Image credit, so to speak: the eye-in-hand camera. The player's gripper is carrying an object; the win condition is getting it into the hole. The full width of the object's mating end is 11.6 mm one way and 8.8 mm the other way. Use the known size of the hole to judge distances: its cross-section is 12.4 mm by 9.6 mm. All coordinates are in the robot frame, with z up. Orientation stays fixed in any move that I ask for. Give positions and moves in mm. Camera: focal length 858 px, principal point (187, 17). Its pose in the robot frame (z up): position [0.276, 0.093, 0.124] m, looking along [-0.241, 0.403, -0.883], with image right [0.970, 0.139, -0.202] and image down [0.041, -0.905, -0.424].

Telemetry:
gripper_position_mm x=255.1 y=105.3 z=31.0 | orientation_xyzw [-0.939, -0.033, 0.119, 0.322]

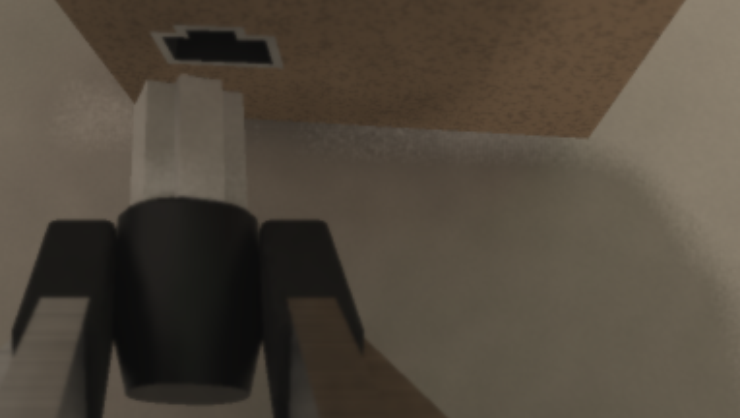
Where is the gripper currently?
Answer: x=255.1 y=105.3 z=31.0
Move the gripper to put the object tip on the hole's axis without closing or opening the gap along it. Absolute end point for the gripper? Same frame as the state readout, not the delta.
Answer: x=258.4 y=105.3 z=32.5
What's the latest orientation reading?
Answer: [-0.939, -0.033, 0.119, 0.322]
